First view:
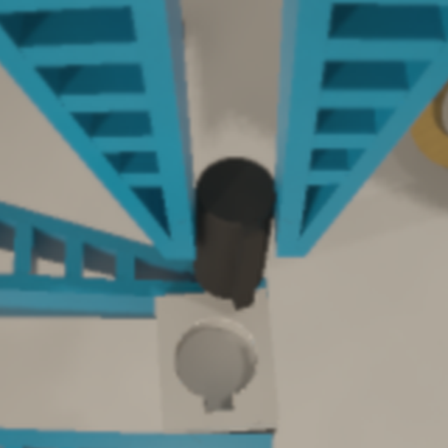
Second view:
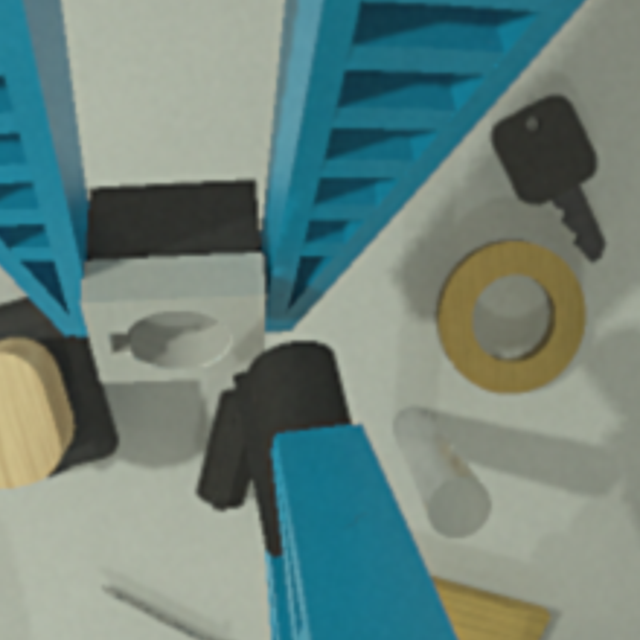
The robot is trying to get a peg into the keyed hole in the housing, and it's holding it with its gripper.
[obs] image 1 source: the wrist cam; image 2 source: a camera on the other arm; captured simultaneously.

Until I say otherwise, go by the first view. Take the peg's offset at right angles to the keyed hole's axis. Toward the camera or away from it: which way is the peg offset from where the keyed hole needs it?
Away

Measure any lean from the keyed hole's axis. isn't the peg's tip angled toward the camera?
yes

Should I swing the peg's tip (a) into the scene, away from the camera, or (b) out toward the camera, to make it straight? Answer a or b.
a

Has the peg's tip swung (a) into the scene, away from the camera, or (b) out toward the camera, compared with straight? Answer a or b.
b

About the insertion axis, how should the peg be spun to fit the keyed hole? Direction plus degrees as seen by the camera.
CW 14°

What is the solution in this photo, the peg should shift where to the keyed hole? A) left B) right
A

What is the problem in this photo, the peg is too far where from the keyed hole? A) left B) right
B

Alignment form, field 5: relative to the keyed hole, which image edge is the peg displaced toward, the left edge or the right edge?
Right edge

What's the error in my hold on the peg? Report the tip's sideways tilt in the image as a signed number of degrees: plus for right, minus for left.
-2°

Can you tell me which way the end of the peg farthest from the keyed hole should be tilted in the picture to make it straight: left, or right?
Left

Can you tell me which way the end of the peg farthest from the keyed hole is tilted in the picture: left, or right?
Right
